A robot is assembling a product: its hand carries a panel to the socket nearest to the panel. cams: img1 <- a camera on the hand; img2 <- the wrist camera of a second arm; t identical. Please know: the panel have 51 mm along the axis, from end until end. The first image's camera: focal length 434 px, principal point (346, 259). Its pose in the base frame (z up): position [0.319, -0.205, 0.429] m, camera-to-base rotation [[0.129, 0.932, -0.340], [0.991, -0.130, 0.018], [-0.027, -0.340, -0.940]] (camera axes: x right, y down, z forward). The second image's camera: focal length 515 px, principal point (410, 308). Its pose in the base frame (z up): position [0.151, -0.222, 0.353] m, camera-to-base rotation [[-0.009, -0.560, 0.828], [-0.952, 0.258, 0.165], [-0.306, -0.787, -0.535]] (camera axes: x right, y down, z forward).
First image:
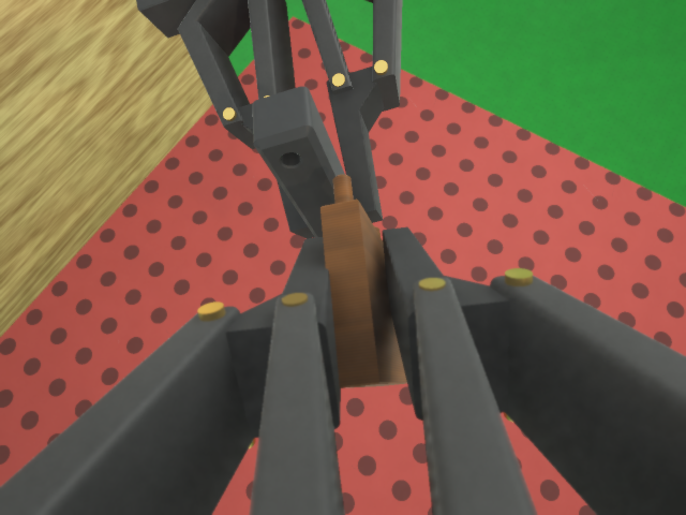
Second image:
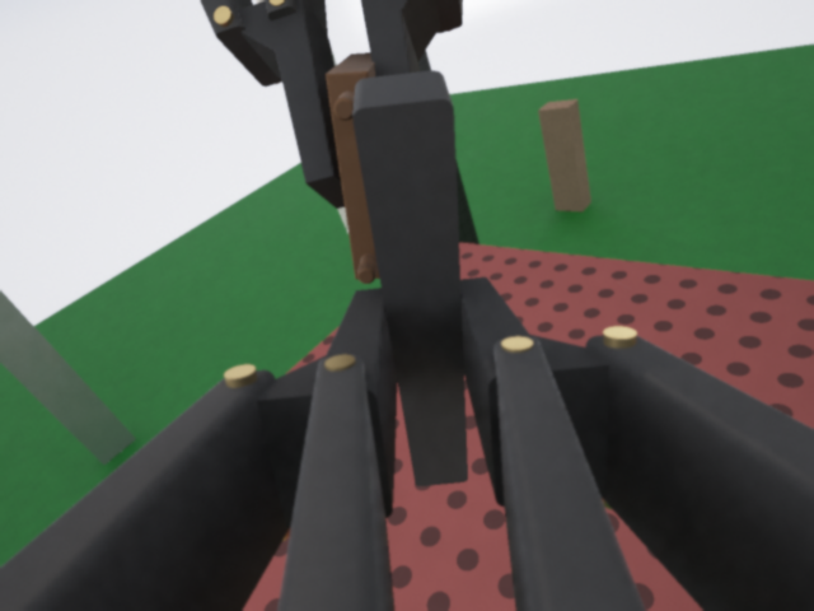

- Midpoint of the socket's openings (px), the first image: (314, 200)
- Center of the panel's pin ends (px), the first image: (359, 206)
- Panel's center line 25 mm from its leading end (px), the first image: (369, 289)
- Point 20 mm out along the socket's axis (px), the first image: (320, 258)
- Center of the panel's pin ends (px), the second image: (356, 200)
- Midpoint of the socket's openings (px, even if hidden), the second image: (416, 207)
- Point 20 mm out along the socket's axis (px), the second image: (411, 164)
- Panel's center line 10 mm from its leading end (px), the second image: (361, 186)
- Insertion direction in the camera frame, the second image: [0.05, 0.66, -0.75]
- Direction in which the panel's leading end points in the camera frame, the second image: [-0.04, 0.53, -0.85]
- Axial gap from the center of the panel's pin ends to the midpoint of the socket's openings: 6.0 mm
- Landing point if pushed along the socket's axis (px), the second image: (355, 214)
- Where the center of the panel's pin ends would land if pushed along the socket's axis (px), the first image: (356, 190)
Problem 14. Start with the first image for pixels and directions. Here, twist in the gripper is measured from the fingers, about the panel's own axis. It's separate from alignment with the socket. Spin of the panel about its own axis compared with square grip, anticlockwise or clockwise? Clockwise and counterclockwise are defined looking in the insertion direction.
Anticlockwise
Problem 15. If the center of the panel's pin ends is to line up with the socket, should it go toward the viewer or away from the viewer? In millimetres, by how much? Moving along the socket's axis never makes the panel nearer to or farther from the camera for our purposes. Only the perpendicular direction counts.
2.3 mm away
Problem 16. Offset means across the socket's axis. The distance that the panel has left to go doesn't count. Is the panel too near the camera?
Yes
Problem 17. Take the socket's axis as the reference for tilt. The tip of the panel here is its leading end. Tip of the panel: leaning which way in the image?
Right
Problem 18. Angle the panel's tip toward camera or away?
away
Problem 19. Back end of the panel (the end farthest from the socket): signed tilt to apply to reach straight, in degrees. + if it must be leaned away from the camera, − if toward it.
-11°
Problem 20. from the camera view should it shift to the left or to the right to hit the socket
to the left
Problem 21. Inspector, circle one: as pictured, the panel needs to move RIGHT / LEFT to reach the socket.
Left
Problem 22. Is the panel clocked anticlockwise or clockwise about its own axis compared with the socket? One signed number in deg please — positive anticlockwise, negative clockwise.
1
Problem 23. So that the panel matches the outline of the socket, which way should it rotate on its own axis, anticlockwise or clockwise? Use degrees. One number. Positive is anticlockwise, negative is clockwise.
-1
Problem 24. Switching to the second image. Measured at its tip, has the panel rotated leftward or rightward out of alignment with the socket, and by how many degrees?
Leftward, 5°
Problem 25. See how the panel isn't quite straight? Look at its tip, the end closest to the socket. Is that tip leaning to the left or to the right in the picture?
Left
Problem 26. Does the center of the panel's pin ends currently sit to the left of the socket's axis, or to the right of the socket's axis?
Left
